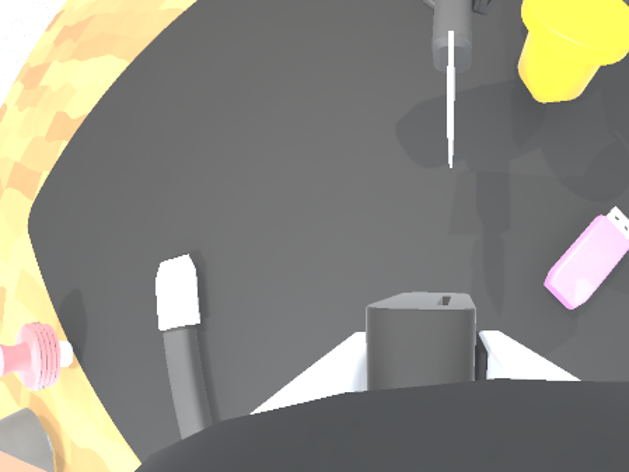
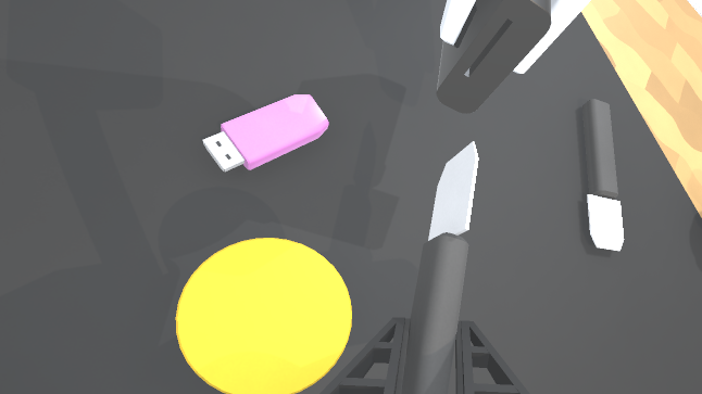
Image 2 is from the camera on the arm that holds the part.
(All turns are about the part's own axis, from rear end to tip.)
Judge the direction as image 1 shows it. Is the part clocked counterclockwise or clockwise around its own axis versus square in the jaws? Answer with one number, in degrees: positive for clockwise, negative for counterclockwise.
-26.8
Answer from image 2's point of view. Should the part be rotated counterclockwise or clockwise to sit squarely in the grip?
counterclockwise
